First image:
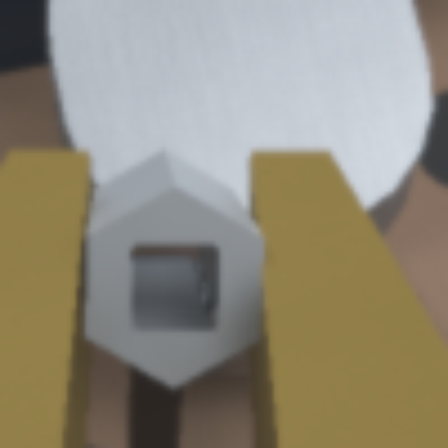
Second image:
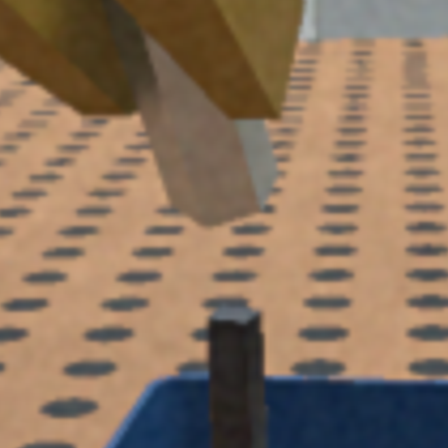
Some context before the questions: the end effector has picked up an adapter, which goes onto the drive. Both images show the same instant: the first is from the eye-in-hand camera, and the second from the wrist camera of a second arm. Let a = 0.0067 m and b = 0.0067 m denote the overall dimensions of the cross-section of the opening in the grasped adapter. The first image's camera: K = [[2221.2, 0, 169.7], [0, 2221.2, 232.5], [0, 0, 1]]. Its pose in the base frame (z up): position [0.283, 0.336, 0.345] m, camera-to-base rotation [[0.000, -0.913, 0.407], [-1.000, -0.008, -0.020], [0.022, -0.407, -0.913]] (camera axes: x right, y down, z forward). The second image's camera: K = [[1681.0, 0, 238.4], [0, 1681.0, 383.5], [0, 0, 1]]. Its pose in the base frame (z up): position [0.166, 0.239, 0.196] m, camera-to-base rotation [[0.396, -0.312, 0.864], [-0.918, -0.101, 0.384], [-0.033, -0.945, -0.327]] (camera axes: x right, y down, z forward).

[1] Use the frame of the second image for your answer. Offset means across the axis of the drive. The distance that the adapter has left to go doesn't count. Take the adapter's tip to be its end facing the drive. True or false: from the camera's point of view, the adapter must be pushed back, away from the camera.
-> True

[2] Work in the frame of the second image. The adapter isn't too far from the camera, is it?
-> No, it isn't.

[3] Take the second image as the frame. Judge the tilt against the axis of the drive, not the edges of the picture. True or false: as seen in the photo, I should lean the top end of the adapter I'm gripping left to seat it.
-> False

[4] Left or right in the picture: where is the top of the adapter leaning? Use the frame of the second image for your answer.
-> Left

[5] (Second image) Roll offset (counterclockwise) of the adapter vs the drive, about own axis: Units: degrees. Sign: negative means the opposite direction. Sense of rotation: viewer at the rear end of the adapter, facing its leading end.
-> 0

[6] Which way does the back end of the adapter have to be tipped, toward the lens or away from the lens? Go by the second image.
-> Away from the lens

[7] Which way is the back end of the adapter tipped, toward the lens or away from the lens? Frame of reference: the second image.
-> Toward the lens

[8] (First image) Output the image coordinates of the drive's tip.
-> [160, 283]

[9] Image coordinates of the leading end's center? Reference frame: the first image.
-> [163, 228]

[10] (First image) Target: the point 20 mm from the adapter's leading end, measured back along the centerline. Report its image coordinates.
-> [167, 249]

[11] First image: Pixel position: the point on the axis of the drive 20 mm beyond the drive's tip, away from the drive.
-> [163, 204]

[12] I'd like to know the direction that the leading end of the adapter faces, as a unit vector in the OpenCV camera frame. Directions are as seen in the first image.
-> [-0.02, -0.10, 1.00]

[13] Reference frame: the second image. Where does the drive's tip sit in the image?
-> [234, 313]

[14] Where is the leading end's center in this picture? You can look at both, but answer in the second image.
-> [225, 191]

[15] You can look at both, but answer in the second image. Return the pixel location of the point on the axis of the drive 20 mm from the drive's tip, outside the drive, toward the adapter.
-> [229, 174]

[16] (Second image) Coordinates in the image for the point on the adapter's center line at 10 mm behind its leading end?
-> [208, 135]

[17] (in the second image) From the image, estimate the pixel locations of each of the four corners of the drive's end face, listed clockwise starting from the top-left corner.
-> [204, 317], [223, 305], [263, 309], [246, 321]

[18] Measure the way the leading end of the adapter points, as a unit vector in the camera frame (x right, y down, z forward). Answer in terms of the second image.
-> [0.22, 0.67, 0.71]

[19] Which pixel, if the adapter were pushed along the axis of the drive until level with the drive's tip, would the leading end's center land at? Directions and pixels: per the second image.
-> [230, 316]

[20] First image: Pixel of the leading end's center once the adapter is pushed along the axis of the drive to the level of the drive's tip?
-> [160, 297]
